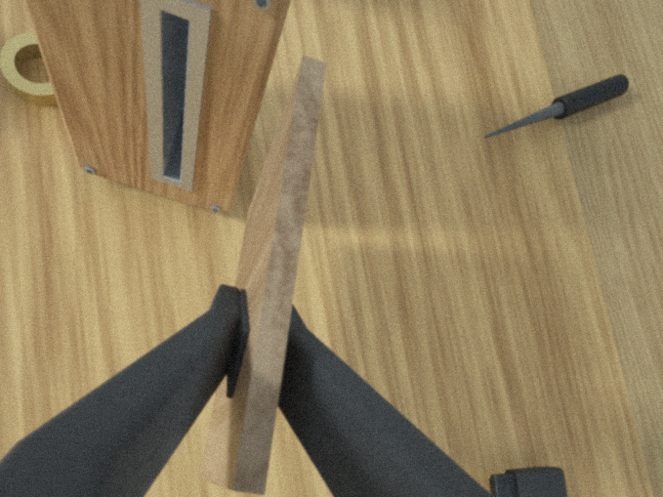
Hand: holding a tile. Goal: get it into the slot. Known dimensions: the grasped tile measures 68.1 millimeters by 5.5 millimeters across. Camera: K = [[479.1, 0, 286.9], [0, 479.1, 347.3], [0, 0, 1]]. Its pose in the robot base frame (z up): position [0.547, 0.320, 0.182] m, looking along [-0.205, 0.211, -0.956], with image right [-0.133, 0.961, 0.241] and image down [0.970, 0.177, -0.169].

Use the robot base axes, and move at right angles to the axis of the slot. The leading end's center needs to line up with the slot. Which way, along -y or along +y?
-y

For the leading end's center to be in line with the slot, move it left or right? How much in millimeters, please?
left, 30.6 mm

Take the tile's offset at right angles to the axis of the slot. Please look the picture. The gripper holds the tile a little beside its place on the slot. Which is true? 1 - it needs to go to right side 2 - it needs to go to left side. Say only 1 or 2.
2

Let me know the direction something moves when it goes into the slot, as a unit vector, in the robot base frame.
[-1.00, 0.07, 0.00]

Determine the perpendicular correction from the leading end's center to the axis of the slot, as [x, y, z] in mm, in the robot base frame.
[-2.1, -30.7, -3.5]

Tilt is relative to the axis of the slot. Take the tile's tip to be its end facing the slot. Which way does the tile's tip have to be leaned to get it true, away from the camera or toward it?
Toward

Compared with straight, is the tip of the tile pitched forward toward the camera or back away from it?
The tip is pitched back away from the camera.

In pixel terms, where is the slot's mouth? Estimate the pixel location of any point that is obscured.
[172, 117]

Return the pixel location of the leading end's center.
[278, 153]

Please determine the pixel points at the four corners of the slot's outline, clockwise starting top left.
[161, 11], [188, 21], [180, 181], [163, 176]

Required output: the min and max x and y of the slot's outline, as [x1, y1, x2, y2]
[161, 11, 188, 181]

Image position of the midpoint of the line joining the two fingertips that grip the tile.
[249, 321]

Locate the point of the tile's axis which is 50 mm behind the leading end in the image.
[251, 317]

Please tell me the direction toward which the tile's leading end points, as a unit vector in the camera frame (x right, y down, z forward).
[0.14, -0.95, 0.27]

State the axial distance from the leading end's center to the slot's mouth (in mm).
2.4 mm

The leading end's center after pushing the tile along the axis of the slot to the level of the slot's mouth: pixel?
[280, 146]

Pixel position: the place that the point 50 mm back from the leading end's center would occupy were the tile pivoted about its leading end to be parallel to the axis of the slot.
[239, 318]

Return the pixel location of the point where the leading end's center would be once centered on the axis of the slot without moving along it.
[170, 124]
